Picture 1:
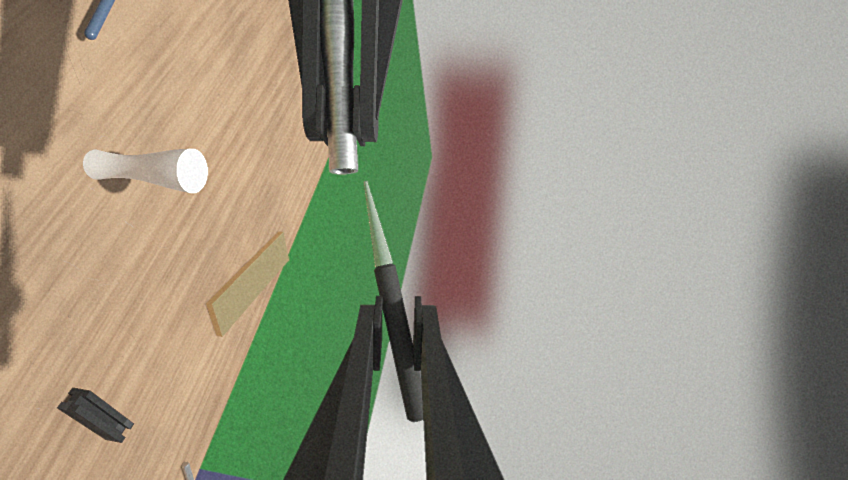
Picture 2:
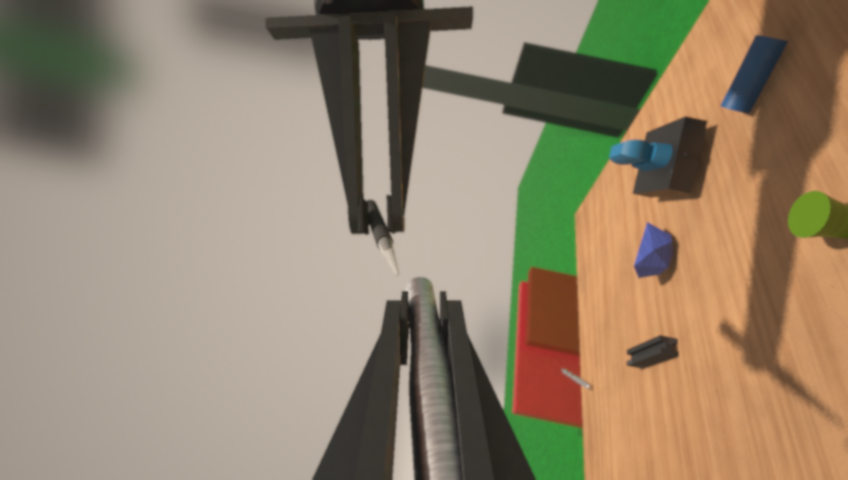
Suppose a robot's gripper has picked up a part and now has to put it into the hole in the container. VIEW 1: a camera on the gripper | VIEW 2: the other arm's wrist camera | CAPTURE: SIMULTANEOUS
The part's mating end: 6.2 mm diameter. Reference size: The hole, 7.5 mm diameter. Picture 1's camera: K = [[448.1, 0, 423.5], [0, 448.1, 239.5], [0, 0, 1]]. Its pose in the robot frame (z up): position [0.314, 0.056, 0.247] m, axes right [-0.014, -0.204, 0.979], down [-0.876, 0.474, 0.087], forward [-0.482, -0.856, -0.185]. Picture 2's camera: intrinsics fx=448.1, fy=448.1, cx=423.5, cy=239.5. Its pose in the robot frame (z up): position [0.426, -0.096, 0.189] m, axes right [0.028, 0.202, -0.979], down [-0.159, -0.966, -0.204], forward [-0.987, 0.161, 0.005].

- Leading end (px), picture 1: (365, 181)
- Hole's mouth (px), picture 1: (343, 171)
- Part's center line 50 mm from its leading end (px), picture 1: (396, 322)
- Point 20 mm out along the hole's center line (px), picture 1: (346, 226)
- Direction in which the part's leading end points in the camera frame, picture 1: [-0.22, -0.97, 0.06]
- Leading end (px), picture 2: (397, 274)
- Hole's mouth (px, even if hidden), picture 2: (419, 288)
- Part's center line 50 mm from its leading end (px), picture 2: (378, 227)
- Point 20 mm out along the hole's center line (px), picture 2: (416, 264)
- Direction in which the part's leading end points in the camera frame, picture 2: [0.24, 0.38, -0.89]
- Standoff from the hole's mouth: 5 mm
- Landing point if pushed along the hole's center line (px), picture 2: (398, 280)
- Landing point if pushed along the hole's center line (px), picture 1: (364, 167)

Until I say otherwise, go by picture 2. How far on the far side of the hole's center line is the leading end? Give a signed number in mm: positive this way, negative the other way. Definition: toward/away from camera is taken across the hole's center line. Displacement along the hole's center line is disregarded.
-4

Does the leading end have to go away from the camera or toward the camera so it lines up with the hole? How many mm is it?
Away, 4 mm

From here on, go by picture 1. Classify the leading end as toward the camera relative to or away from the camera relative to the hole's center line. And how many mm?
Toward, 5 mm

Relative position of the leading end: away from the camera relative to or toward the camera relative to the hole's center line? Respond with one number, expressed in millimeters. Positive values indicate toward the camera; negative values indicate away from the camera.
5
